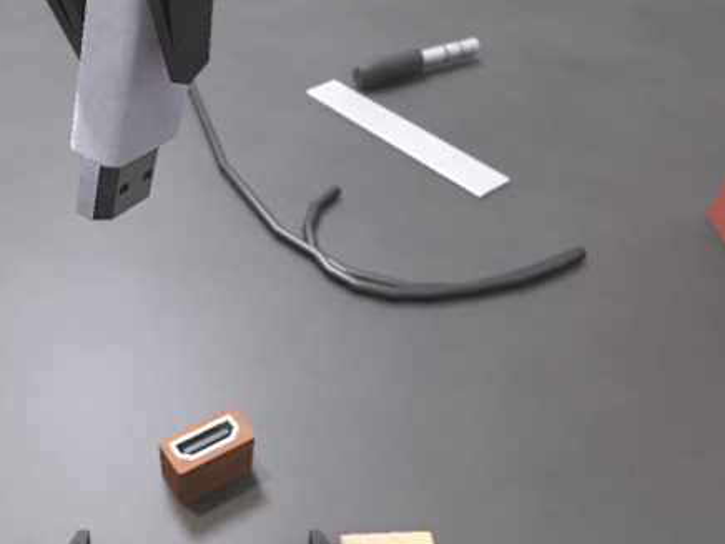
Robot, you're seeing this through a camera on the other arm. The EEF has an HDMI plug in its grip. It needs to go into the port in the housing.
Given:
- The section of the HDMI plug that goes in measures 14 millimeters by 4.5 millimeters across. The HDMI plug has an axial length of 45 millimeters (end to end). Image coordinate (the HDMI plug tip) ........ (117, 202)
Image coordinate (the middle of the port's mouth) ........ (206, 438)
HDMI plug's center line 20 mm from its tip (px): (141, 57)
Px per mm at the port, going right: 4.5
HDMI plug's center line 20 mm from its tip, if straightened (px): (100, 61)
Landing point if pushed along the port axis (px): (150, 467)
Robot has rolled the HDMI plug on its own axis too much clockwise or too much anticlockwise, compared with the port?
anticlockwise
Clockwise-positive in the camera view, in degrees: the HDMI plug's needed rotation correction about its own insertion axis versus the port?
30.6°
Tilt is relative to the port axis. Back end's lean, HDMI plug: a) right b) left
a
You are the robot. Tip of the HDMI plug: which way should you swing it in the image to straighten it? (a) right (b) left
a
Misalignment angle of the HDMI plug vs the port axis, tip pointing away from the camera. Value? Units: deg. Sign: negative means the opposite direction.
-6.5
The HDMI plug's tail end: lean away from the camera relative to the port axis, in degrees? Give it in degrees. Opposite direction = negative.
+6.5
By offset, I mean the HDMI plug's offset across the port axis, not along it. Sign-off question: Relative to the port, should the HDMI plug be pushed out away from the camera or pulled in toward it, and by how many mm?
Out away from the camera, 6.4 mm
